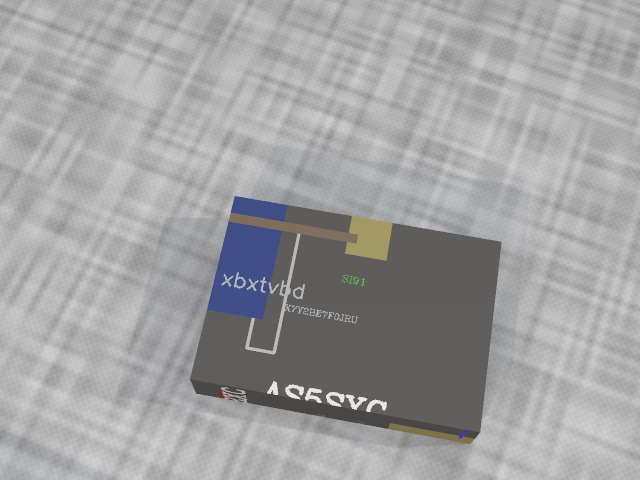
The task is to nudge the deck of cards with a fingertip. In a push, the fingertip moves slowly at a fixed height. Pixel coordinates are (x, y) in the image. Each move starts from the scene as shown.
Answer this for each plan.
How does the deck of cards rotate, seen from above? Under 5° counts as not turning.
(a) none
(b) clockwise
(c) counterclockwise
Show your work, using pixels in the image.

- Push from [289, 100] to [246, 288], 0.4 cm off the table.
Center of mass: [349, 317]
Looking along the push, its line passes 3.7 cm right of the center of mass.
Pushing on the right turns it counterclockwise.
Answer: c

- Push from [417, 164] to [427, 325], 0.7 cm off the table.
Center of mass: [349, 317]
Looking along the push, its line passes 2.6 cm left of the center of mass.
Pushing on the left turns it clockwise.
Answer: b

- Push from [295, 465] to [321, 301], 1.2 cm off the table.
Center of mass: [349, 317]
Looking along the push, its line passes 1.0 cm left of the center of mass.
Pushing on the left turns it clockwise.
Answer: b

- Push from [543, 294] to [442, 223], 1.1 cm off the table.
Center of mass: [349, 317]
Looking along the push, its line passes 4.7 cm right of the center of mass.
Pushing on the right turns it counterclockwise.
Answer: c

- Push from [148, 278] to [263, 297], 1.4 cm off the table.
Center of mass: [349, 317]
The line of the push goes through the center of mass.
That leaves almost no lever to turn it.
Answer: a

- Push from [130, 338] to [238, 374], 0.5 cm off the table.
Center of mass: [349, 317]
Looking along the push, its line passes 3.0 cm right of the center of mass.
Pushing on the right turns it counterclockwise.
Answer: c

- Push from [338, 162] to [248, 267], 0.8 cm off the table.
Center of mass: [349, 317]
Looking along the push, its line passes 3.8 cm right of the center of mass.
Pushing on the right turns it counterclockwise.
Answer: c

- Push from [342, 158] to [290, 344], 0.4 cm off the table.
Center of mass: [349, 317]
Looking along the push, its line passes 1.7 cm right of the center of mass.
Pushing on the right turns it counterclockwise.
Answer: c
